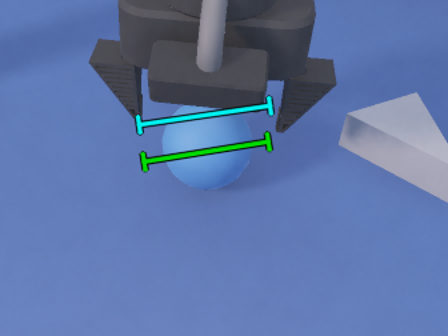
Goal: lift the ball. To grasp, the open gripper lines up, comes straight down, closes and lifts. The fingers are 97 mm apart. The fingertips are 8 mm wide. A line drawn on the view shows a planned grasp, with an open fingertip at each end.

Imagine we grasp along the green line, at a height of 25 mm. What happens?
It's held firmly, and lifts cleanly.
